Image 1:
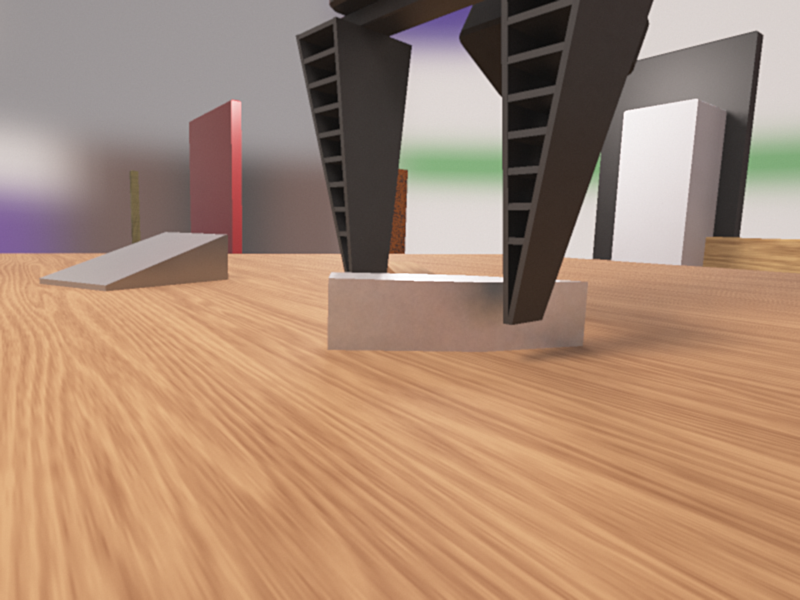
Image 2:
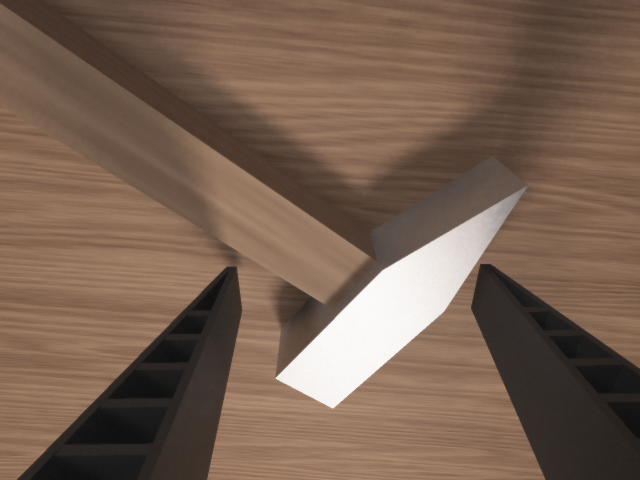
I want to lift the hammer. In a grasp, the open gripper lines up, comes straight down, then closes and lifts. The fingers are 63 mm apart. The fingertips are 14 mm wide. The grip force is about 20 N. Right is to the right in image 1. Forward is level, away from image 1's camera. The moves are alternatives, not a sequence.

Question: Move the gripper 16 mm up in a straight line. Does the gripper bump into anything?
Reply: No.

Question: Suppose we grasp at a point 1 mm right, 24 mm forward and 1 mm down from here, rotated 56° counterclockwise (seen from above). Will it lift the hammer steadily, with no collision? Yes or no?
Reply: Yes

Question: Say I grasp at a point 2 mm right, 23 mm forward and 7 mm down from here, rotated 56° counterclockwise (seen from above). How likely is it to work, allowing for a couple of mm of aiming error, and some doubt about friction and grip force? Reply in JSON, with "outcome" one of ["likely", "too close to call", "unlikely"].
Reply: {"outcome": "likely"}

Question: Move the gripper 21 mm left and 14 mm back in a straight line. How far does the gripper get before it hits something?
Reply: All the way

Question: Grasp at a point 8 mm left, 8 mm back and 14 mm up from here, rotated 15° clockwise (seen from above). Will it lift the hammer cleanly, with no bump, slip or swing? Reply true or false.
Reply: false

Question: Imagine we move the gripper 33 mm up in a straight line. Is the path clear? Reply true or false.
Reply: true
